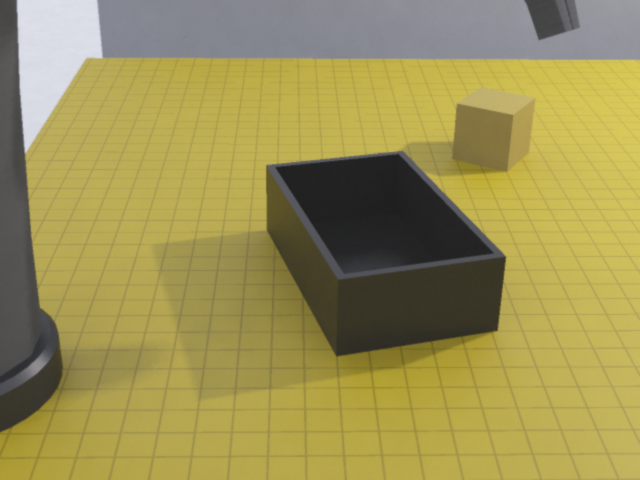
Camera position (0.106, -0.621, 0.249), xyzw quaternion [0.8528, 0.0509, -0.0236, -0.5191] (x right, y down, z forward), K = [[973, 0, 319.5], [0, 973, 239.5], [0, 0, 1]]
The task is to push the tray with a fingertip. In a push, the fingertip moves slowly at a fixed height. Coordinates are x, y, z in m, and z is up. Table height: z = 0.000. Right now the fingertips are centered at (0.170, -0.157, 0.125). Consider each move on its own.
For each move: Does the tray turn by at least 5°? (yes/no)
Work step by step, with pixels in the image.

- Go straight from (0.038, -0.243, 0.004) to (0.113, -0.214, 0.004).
Center of mass: (373, 251)
Path: (258, 325) to (422, 305)
Looking along the push, its line passes 0.040 m right of the center of mass.
Pushing on the right turns it counterclockwise.
Answer: yes

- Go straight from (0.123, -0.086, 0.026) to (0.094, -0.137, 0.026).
Center of mass: (373, 251)
Path: (445, 164) to (391, 196)
Looking along the push, its line passes 0.016 m right of the center of mass.
Pushing on the right turns it counterclockwise.
Answer: yes
